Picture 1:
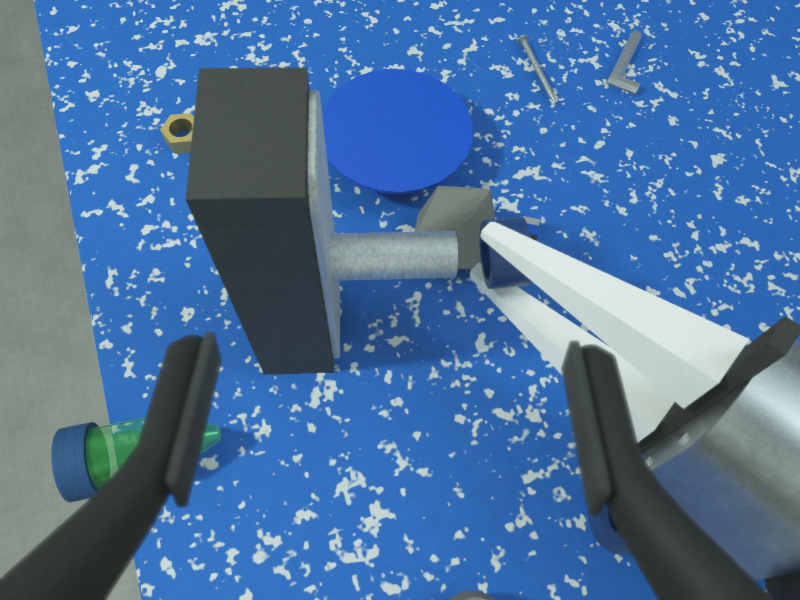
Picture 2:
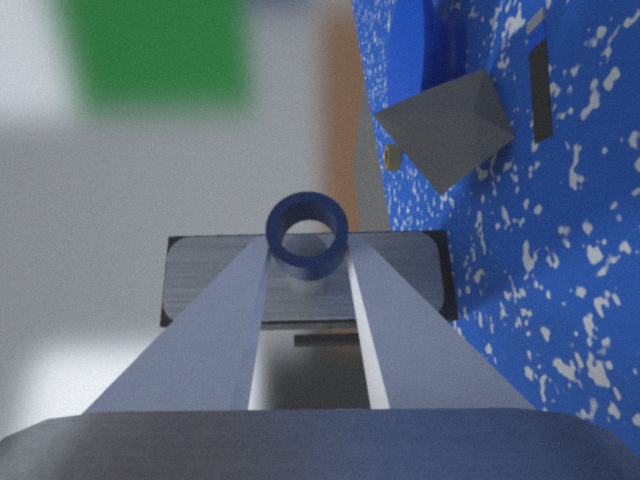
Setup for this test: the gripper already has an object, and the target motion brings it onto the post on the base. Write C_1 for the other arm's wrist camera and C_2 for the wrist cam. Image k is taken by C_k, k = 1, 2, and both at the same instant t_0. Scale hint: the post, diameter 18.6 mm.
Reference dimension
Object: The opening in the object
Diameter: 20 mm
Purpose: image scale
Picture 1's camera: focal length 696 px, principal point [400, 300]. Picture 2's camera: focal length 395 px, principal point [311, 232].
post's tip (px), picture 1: [454, 254]
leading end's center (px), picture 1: [485, 254]
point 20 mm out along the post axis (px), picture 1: [504, 253]
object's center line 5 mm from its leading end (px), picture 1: [497, 253]
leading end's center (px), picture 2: [309, 244]
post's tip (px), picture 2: [305, 255]
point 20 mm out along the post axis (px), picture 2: [304, 239]
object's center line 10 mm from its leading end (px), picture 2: [307, 234]
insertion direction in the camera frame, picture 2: [0.00, 0.32, 0.95]
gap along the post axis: 0.0126 m
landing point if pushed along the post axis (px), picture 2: [309, 254]
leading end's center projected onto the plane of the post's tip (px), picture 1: [454, 255]
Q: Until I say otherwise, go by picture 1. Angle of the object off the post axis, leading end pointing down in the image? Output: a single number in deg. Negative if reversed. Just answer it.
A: 4
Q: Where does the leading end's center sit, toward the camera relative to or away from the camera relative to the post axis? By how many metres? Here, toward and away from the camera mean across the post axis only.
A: 0.0017 m away
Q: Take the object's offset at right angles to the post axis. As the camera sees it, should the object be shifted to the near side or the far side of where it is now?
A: the near side
